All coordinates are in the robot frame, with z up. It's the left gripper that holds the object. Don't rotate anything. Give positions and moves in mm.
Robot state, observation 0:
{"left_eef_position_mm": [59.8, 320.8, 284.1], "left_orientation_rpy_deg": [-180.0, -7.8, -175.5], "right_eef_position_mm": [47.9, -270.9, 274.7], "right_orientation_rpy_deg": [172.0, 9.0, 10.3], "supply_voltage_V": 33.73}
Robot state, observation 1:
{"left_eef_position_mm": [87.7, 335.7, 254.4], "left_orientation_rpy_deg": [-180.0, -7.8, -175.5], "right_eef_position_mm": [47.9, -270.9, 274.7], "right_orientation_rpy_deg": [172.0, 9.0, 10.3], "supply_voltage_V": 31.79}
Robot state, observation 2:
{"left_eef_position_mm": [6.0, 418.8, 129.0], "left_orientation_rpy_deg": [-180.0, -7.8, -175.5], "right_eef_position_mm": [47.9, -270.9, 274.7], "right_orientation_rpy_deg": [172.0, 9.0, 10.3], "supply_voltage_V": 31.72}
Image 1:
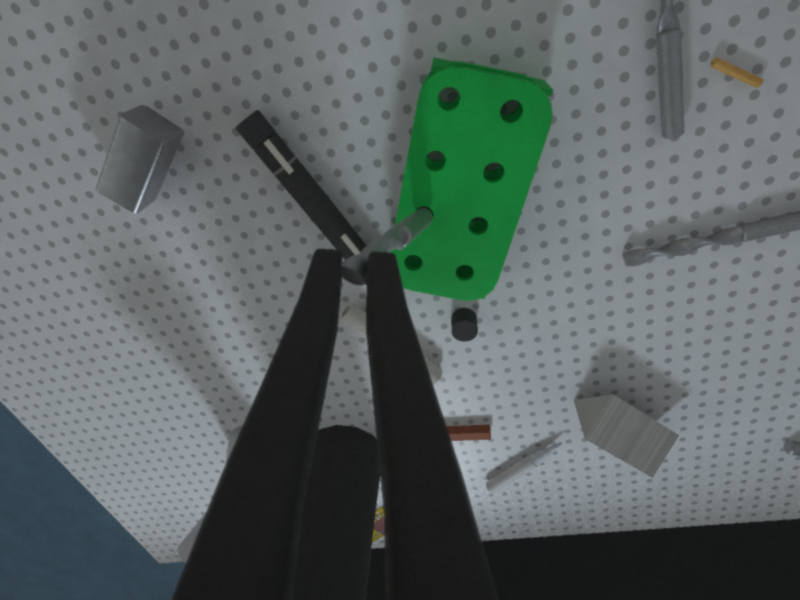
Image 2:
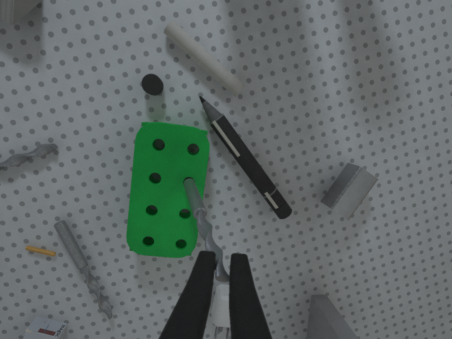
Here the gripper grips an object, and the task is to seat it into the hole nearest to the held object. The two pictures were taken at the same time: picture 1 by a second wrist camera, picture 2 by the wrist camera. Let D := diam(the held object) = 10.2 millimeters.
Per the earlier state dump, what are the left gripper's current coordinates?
[6.0, 418.8, 129.0]
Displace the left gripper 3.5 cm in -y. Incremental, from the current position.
[0.0, -35.0, 0.0]
